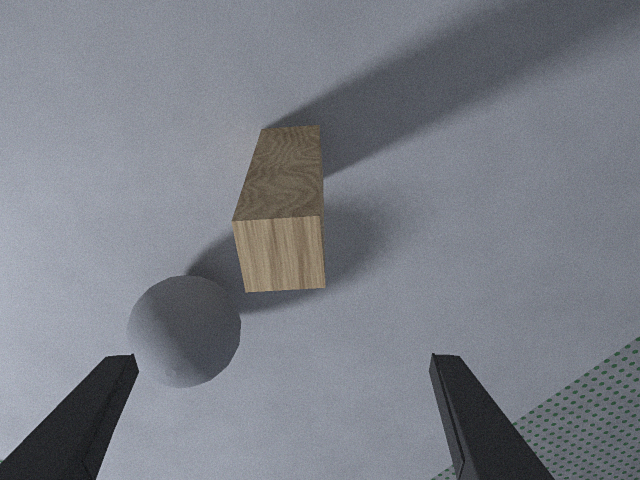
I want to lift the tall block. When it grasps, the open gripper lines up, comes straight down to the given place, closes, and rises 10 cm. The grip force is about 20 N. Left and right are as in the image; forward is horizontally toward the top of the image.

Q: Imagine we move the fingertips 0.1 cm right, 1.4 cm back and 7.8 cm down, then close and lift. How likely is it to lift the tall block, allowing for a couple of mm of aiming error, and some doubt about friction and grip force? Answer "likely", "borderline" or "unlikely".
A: borderline
